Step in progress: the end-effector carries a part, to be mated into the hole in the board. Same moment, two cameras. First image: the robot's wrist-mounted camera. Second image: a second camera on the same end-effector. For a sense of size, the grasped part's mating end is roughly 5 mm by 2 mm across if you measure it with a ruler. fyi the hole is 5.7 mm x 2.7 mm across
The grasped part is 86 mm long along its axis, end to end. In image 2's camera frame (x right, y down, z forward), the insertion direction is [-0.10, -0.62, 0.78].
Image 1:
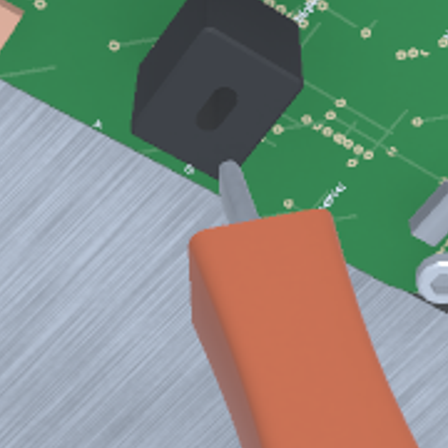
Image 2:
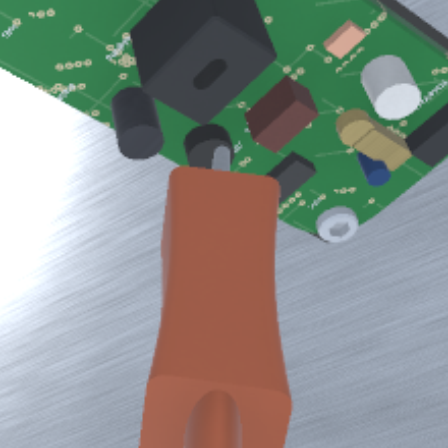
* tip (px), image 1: (228, 177)
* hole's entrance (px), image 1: (216, 109)
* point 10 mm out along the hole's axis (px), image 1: (215, 163)
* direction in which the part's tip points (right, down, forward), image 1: [-0.34, -0.66, 0.67]
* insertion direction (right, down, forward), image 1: [-0.12, -0.56, 0.82]
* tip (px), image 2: (220, 160)
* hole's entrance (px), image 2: (209, 74)
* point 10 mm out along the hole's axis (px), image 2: (225, 123)
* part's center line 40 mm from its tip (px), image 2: (213, 398)
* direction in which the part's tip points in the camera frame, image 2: [0.13, -0.48, 0.87]
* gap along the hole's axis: 15.0 mm
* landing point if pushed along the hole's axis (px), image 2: (198, 84)
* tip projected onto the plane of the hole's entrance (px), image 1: (229, 95)
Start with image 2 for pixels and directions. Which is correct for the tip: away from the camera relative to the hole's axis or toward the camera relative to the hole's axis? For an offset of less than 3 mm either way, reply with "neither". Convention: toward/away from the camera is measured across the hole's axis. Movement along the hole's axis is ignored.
neither
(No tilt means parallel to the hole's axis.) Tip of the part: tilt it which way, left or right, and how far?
9.5° to the left
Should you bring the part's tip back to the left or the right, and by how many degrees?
The left, 9.5°
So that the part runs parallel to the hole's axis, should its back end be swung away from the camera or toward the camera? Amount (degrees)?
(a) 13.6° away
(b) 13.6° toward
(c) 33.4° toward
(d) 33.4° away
a
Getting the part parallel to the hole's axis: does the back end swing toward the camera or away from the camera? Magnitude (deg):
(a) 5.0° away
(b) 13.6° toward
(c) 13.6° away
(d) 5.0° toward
c
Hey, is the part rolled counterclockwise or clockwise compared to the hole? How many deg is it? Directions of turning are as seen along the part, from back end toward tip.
counterclockwise, 35.0°
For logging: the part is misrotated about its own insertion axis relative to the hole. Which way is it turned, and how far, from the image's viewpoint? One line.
counterclockwise 35.0 degrees
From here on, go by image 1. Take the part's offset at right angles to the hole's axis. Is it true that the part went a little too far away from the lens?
No
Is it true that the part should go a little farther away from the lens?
Yes
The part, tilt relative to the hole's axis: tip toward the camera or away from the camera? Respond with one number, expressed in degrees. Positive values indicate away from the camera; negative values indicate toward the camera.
-8.7
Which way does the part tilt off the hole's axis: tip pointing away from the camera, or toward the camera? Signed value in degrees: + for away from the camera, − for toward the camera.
-8.7
